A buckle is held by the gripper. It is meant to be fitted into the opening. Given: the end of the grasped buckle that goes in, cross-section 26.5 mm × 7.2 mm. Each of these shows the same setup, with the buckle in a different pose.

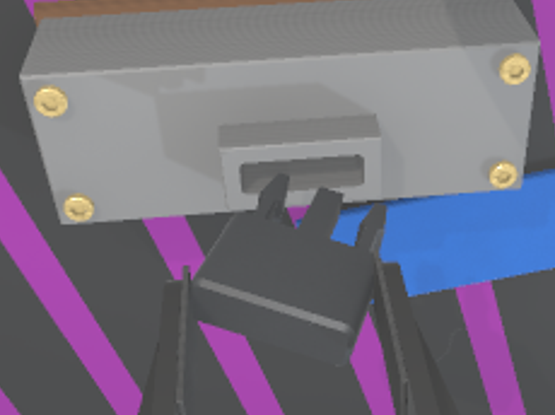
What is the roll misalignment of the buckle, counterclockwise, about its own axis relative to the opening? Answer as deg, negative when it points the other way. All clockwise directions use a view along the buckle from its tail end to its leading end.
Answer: -11.8
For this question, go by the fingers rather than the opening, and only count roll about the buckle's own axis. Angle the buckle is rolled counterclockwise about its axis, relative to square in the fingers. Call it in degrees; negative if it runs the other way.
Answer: -12.3
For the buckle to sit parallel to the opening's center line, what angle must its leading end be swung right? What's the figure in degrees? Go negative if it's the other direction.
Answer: -20.3
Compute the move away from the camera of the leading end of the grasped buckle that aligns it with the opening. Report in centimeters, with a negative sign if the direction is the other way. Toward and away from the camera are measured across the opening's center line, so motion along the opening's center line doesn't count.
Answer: +0.03
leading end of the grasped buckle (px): (329, 202)
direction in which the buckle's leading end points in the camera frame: [0.25, -0.59, 0.77]

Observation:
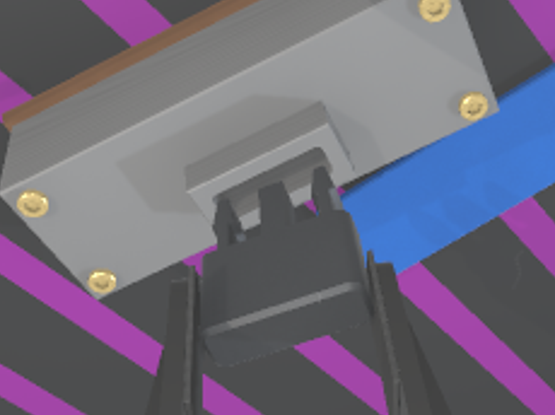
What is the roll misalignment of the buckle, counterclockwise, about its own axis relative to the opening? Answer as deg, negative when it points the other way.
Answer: -5.7
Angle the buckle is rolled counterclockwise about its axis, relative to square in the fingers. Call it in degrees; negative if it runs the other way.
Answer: +17.1
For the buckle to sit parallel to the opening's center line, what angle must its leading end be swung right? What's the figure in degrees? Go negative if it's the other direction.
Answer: -3.5
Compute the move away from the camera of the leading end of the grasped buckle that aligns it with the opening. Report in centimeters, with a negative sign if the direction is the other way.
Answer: +0.60
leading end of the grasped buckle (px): (276, 196)
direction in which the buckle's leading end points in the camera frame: [-0.11, -0.64, 0.76]

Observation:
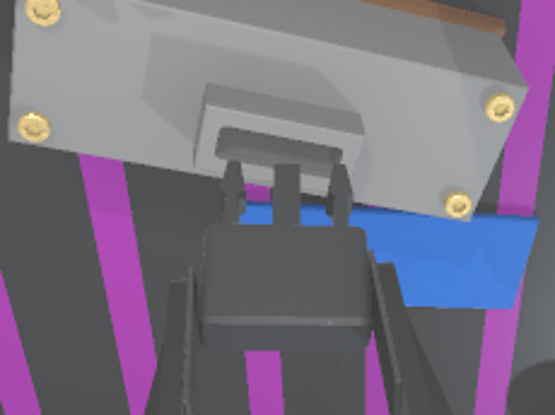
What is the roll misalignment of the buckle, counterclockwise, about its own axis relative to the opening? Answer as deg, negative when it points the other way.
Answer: +12.8
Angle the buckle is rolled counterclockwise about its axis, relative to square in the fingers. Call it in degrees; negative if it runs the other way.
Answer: -4.0
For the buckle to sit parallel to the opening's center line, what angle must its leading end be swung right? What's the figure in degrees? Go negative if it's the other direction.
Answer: -4.5
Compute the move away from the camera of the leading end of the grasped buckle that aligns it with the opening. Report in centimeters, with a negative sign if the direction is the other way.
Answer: +0.27
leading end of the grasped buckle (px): (286, 175)
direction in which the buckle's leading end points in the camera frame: [-0.04, -0.78, 0.63]

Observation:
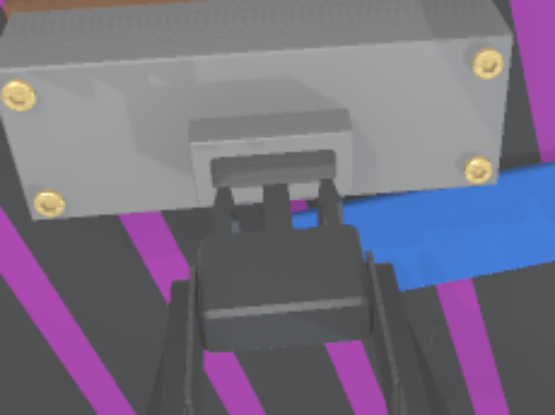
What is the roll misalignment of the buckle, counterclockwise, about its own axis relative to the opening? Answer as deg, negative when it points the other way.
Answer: 0.0
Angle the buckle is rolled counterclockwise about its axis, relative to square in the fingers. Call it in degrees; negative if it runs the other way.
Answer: 0.0
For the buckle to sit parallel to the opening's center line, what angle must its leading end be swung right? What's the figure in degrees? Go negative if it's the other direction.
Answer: 0.0
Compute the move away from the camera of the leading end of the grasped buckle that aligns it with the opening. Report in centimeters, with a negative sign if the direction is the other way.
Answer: 0.00
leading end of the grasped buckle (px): (276, 196)
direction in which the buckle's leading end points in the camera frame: [-0.11, -0.64, 0.76]

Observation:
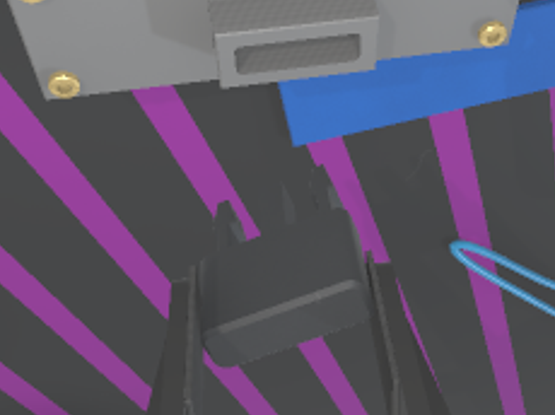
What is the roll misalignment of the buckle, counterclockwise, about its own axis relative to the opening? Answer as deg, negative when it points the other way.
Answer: +19.0
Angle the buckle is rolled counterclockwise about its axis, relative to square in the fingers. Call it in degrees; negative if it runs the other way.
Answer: +19.0
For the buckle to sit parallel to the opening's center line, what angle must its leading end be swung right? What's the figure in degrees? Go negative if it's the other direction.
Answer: -2.6
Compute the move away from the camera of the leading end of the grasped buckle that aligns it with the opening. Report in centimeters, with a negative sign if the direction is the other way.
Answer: -0.95
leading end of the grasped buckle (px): (276, 196)
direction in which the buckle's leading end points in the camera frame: [-0.11, -0.64, 0.76]
